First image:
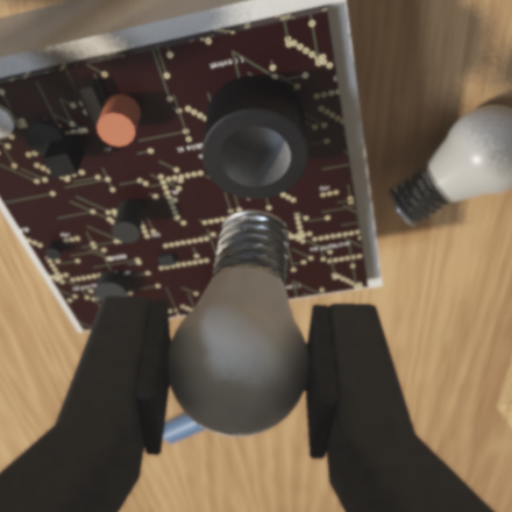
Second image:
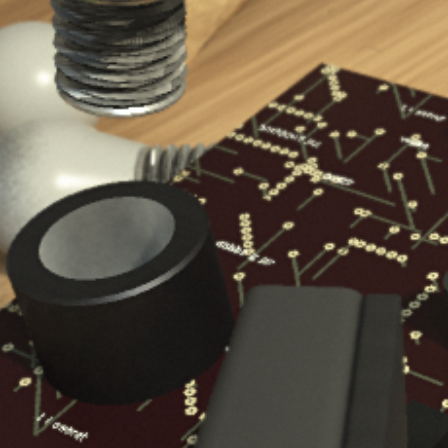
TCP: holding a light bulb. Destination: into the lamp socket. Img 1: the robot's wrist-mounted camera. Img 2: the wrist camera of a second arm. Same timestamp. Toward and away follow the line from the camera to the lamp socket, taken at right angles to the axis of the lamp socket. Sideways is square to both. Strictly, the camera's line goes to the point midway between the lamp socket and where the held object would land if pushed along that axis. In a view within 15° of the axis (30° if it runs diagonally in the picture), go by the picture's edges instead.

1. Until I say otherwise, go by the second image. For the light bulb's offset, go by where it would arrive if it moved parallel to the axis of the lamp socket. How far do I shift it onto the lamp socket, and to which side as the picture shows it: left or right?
5 mm to the left

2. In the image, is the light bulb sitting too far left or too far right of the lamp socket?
Right

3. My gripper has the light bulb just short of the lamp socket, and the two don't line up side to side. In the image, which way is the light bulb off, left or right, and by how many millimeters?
Right, 5 mm

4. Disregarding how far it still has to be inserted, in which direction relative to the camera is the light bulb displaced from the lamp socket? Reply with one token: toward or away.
away

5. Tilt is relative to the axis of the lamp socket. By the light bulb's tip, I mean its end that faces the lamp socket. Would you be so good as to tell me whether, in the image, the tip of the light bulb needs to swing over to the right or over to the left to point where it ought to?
It needs to swing 12° over to the right.

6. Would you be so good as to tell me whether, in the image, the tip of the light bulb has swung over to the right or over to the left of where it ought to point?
It has swung 12° over to the left.
